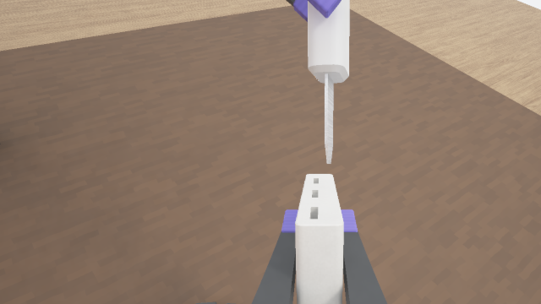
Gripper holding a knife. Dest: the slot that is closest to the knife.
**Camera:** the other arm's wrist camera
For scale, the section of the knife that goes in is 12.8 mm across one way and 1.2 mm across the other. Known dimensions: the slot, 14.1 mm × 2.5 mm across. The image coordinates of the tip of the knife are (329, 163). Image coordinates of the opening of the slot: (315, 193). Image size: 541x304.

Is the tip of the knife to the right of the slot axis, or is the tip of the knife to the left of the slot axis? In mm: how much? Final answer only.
Right, 6 mm
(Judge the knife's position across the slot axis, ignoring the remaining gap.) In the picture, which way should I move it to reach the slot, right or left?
left
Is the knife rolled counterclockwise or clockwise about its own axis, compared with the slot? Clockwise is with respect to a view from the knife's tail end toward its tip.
Clockwise
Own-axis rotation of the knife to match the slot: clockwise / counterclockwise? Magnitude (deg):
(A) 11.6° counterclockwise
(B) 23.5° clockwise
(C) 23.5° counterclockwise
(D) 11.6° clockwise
A
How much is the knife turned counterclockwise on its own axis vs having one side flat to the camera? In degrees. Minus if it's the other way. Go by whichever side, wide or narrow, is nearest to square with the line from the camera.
-9.9
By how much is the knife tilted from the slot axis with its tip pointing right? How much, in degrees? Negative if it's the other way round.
0.0
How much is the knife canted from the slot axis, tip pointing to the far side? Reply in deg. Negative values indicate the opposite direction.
-7.3
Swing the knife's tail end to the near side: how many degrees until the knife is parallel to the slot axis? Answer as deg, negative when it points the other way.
+7.3
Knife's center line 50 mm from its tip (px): (329, 34)
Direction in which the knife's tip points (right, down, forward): [0.00, 0.99, 0.11]
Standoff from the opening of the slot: 12 mm
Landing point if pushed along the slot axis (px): (328, 192)
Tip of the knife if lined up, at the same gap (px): (315, 164)
